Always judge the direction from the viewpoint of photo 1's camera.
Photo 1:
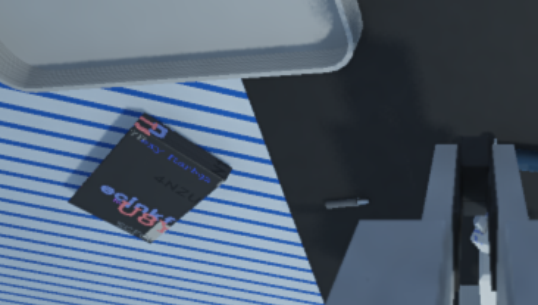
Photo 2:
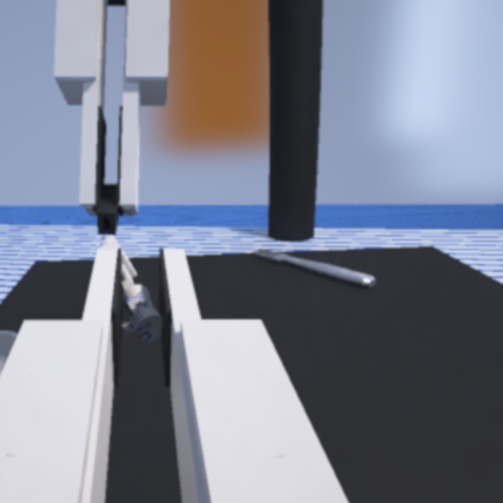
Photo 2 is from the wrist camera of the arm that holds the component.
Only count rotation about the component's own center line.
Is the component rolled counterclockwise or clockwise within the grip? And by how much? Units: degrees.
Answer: Clockwise, 25 degrees
